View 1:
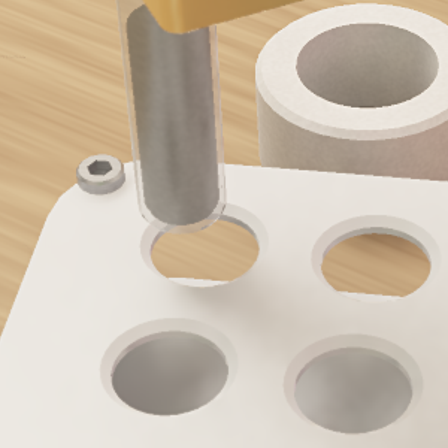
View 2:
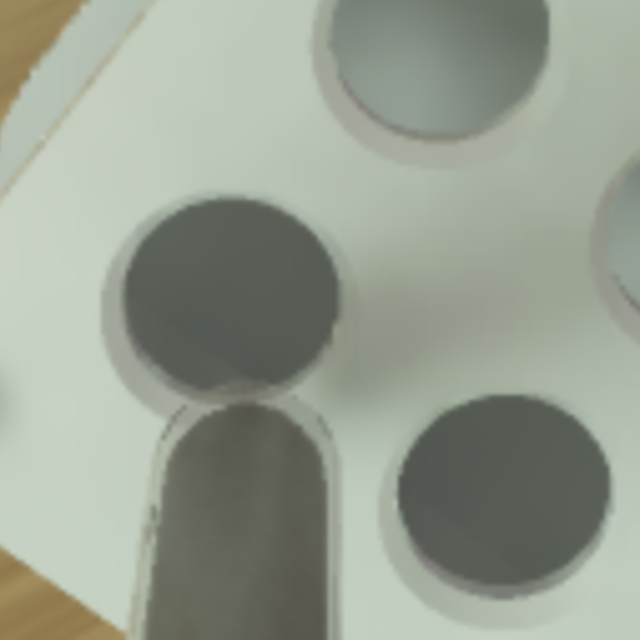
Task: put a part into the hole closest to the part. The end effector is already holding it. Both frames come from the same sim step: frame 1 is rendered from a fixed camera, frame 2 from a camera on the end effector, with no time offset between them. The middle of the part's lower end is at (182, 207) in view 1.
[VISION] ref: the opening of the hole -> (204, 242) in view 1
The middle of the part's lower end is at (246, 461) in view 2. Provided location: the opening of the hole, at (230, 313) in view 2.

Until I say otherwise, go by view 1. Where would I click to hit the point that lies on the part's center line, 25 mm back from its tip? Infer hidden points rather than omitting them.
(169, 50)
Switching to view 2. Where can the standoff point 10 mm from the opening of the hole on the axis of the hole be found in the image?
(217, 422)
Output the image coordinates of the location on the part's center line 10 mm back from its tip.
(237, 598)
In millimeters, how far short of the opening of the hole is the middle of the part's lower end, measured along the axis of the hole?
9 mm
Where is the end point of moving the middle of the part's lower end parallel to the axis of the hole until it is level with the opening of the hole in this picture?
(255, 360)
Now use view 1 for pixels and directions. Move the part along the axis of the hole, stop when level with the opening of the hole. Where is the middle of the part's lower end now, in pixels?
(187, 258)
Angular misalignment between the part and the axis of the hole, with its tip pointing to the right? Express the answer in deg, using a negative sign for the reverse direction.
-1
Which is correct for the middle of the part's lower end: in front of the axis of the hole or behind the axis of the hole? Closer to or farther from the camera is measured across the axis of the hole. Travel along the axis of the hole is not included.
In front
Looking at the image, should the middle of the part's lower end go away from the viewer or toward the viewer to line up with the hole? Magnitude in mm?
Away, 3 mm
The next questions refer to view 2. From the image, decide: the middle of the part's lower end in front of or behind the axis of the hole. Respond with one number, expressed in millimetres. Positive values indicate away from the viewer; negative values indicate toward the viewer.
+3
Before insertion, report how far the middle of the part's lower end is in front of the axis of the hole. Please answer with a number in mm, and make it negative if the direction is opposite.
-3
